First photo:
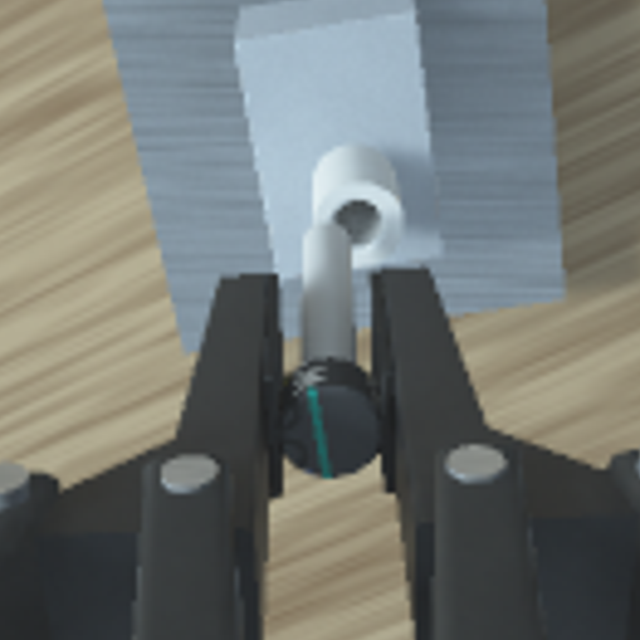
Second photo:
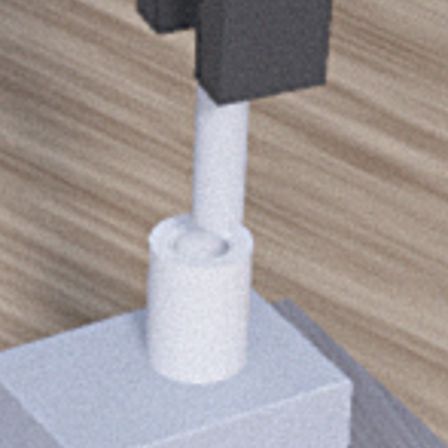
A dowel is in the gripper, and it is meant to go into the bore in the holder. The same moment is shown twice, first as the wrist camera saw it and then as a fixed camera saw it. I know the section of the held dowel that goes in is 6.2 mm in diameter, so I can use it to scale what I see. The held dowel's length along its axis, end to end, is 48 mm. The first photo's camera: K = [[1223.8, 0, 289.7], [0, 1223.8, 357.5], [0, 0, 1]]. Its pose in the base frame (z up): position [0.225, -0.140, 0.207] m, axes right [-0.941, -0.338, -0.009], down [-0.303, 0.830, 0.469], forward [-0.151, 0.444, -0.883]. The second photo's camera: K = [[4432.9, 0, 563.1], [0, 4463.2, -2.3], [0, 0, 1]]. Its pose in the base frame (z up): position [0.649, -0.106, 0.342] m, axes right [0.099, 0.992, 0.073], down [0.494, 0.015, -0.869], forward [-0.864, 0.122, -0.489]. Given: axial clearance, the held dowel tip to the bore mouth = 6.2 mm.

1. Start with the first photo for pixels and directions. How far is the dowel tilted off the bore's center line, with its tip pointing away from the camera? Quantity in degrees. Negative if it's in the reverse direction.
0
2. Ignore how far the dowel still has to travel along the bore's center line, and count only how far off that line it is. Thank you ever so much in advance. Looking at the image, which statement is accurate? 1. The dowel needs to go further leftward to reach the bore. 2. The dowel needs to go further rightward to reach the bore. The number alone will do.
2
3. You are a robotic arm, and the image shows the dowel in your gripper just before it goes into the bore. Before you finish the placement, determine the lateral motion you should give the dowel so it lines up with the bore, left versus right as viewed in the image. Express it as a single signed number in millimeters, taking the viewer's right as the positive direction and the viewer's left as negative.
+4.4 mm
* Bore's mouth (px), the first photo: (358, 225)
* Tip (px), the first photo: (326, 243)
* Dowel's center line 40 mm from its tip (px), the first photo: (329, 394)
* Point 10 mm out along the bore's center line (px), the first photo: (361, 254)
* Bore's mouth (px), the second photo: (201, 240)
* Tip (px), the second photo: (217, 215)
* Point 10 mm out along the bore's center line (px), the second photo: (203, 169)
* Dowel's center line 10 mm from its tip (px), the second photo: (220, 144)
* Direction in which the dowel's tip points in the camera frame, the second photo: [-0.08, 0.86, 0.50]
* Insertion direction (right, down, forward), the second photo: [-0.07, 0.87, 0.49]
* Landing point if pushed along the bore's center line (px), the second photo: (215, 259)
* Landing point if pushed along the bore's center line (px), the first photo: (325, 226)
